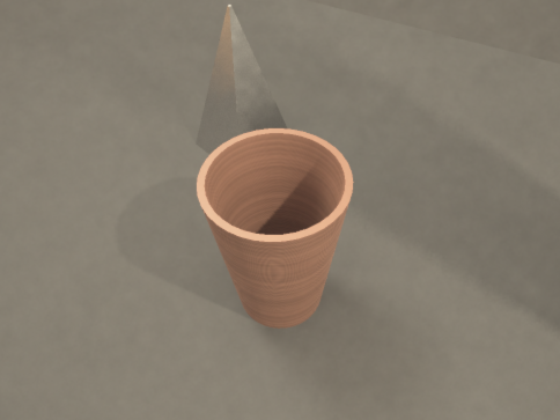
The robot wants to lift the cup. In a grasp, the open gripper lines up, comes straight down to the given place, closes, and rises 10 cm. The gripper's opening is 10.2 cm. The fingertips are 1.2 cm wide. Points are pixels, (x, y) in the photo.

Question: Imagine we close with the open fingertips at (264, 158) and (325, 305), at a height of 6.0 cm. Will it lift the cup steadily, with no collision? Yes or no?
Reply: Yes
